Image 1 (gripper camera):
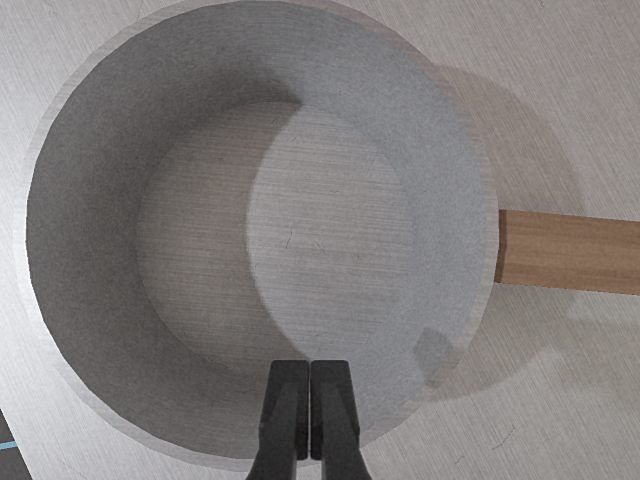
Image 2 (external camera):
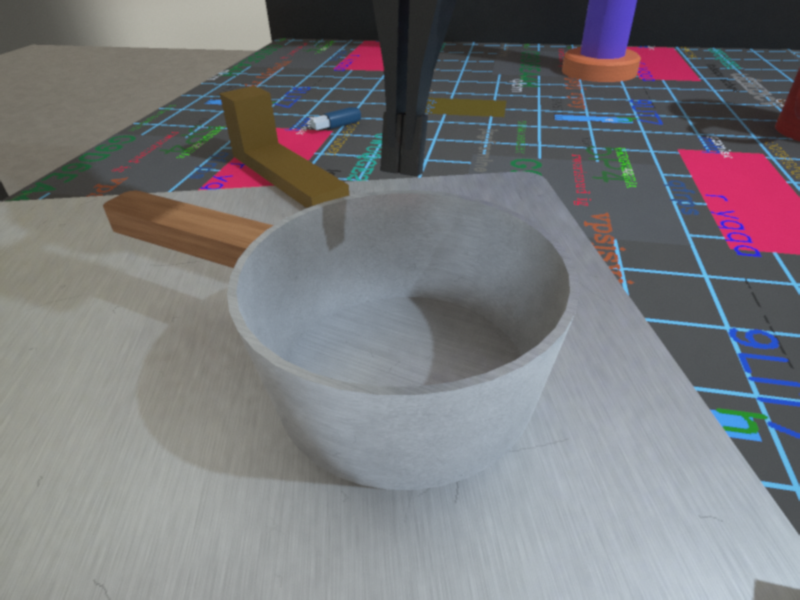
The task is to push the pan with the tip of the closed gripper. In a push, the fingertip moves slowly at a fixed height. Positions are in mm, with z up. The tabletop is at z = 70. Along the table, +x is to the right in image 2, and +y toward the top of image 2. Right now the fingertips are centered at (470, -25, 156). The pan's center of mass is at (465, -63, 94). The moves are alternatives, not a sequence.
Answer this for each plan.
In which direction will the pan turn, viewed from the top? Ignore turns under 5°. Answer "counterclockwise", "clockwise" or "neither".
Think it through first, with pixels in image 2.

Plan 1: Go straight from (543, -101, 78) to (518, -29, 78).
Center of mass: (392, 334)
Path: (578, 421) to (495, 314)
Looking along the push, its line passes 61 mm right of the center of mass.
Pushing on the right turns it counterclockwise.
Answer: counterclockwise

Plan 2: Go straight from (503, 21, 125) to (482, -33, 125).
Center of mass: (392, 334)
Path: (462, 189) to (426, 242)
Looking along the push, its line passes 4 mm left of the center of mass.
That leaves almost no lever to turn it.
Answer: neither
